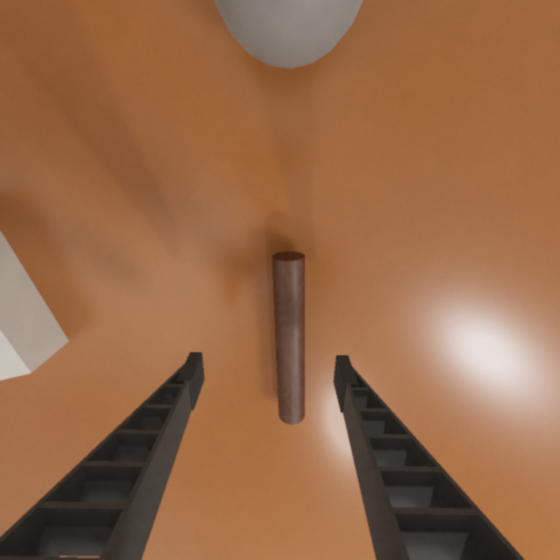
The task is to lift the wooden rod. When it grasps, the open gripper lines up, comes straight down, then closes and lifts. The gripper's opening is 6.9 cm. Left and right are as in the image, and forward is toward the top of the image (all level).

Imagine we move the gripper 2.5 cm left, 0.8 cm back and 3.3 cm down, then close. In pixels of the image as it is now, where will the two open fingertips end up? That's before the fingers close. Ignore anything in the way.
(178, 342) and (285, 344)

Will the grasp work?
No

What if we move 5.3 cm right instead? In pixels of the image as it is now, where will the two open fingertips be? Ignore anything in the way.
(303, 366) and (434, 368)

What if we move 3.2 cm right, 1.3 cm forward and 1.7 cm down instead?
(266, 327) and (387, 329)

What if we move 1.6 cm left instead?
(173, 366) and (304, 368)

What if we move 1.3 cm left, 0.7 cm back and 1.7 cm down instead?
(189, 358) and (306, 360)
